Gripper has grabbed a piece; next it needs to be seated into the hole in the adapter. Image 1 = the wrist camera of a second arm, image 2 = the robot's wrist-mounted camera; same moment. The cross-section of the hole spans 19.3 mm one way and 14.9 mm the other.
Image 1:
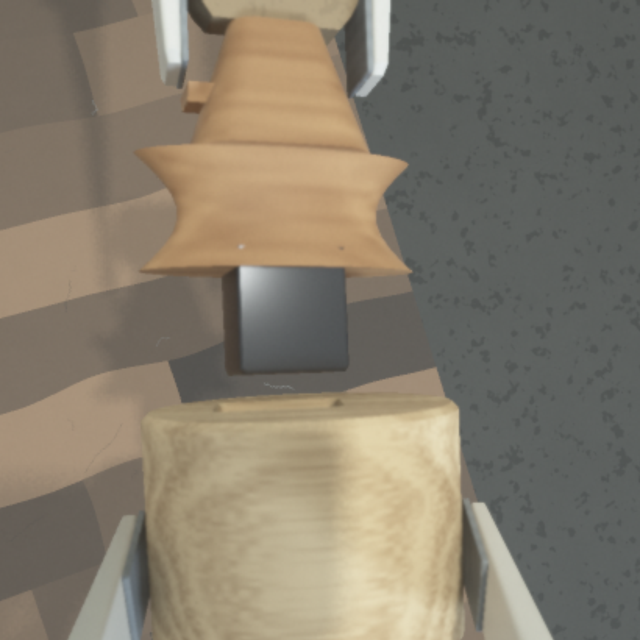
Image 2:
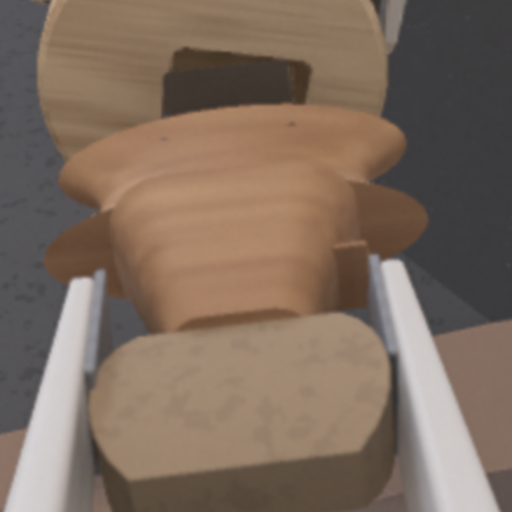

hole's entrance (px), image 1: (278, 404)
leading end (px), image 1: (286, 373)
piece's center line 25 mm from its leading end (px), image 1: (279, 213)
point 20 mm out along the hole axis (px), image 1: (273, 278)
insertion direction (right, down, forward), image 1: [0.04, 1.00, 0.08]
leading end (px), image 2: (230, 104)
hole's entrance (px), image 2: (237, 105)
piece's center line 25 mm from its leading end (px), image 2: (235, 201)
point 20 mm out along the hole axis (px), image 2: (243, 169)
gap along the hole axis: 5 mm
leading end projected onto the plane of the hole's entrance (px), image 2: (229, 89)
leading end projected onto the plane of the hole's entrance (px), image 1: (287, 405)
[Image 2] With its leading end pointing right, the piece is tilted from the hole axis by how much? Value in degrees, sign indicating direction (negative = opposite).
1
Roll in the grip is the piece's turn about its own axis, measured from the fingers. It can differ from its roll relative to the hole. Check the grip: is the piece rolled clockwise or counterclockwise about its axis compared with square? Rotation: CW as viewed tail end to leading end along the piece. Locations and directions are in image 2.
counterclockwise
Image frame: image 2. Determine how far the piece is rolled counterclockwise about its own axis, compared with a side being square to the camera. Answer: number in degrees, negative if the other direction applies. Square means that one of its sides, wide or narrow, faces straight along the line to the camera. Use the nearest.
4
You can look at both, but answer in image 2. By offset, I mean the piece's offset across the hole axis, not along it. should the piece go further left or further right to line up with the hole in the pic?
further right
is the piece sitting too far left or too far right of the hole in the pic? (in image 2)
too far left
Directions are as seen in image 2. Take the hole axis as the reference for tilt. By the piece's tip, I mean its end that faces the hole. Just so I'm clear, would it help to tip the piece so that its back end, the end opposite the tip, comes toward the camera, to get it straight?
Yes
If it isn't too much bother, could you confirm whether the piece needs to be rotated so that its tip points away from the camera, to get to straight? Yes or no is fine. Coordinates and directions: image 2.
Yes
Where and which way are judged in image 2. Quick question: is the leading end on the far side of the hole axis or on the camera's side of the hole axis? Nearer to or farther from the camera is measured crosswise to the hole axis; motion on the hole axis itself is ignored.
camera's side
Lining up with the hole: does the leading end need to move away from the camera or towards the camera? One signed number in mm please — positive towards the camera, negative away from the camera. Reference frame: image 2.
-2
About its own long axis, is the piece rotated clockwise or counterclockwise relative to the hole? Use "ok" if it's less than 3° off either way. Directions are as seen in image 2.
counterclockwise
